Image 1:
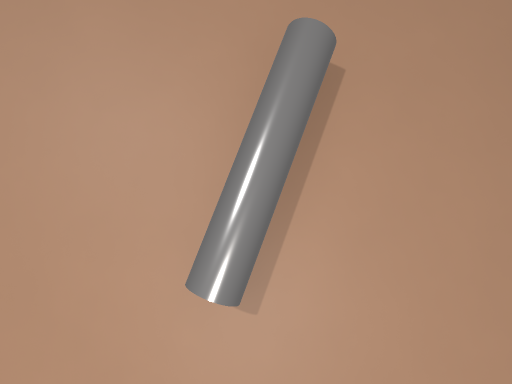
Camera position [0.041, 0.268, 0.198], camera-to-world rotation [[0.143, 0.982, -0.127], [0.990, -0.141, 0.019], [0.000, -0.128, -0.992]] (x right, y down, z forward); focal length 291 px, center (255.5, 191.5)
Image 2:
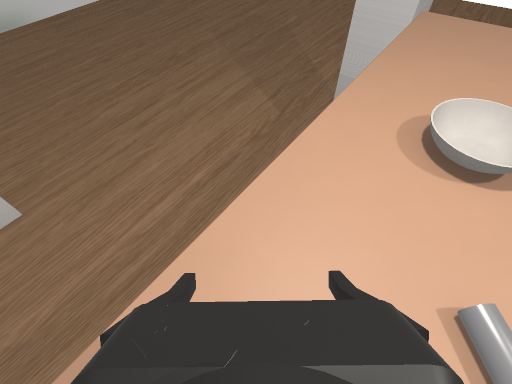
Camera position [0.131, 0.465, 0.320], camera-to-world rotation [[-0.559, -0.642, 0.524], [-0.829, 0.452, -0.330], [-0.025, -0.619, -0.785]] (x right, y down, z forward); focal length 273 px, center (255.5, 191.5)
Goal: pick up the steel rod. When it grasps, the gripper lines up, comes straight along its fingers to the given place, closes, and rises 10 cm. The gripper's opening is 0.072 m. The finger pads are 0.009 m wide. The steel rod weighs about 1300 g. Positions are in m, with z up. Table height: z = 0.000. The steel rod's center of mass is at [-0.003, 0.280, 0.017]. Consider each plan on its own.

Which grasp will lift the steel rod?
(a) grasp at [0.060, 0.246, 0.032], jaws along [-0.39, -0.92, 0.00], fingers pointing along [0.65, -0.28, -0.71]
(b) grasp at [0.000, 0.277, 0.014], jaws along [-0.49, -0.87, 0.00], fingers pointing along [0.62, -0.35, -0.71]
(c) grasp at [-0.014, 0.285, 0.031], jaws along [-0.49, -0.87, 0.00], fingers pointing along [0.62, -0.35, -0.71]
(b)
